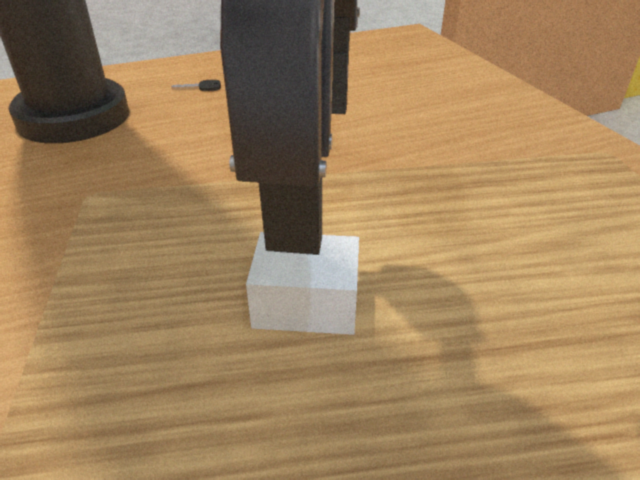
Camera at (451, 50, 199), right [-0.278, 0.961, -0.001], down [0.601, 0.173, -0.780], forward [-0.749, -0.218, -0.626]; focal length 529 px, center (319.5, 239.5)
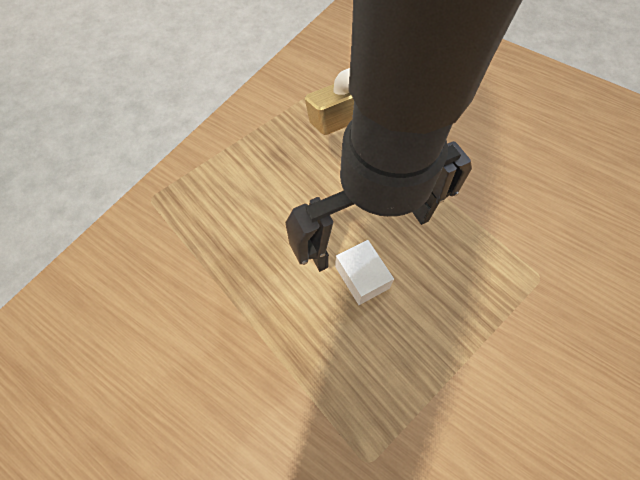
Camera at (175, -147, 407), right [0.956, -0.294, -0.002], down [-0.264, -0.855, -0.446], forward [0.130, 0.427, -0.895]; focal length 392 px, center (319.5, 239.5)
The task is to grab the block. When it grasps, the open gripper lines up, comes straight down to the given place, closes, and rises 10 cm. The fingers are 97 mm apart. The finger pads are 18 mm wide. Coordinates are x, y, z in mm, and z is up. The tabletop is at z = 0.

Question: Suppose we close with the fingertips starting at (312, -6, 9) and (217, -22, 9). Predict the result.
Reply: It's held firmly, and lifts cleanly.
